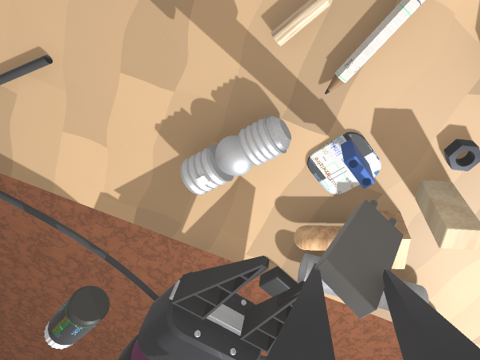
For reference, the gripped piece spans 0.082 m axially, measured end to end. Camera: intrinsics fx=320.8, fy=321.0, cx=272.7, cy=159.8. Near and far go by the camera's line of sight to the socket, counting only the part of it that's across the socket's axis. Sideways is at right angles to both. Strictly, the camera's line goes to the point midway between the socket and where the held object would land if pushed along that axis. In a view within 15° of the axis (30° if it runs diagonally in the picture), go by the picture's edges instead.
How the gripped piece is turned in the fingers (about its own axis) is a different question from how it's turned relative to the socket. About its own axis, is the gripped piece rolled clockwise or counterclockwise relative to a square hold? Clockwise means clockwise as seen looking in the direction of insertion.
clockwise
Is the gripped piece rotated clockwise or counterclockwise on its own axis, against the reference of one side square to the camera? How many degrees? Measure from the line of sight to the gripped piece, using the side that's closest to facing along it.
clockwise, 19.4°
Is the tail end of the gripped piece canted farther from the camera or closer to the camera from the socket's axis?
closer
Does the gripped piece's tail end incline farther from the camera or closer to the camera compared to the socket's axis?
closer
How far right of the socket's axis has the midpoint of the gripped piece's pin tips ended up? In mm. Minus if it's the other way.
7.0
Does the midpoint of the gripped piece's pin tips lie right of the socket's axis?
yes
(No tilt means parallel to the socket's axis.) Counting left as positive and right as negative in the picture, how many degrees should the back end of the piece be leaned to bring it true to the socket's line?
-20.4°
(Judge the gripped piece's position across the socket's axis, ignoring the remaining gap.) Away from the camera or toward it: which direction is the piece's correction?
Toward the camera.
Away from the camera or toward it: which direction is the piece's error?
Away from the camera.
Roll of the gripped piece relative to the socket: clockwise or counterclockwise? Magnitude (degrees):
counterclockwise, 19.6°
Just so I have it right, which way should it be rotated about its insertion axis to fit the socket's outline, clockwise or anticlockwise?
Clockwise
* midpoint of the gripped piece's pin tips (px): (383, 212)
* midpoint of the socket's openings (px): (360, 172)
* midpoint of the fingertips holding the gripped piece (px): (350, 272)
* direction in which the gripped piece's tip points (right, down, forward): [0.51, -0.31, 0.81]
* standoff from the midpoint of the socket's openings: 9.0 mm
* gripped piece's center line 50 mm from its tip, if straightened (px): (403, 271)
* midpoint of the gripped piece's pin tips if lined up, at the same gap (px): (362, 180)
